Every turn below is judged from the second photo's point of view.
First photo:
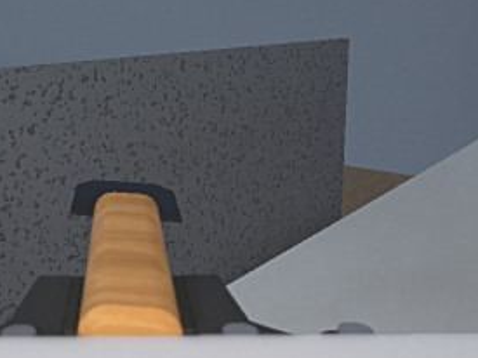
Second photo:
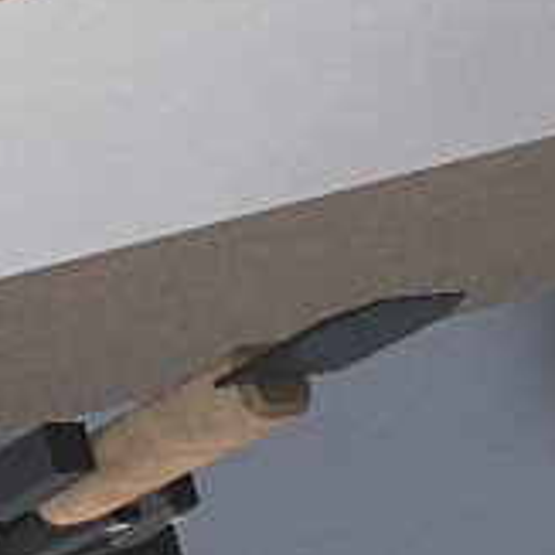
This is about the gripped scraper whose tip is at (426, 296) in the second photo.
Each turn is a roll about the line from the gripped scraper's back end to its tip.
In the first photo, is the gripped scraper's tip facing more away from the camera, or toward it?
Away
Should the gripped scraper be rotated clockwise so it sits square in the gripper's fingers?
Yes
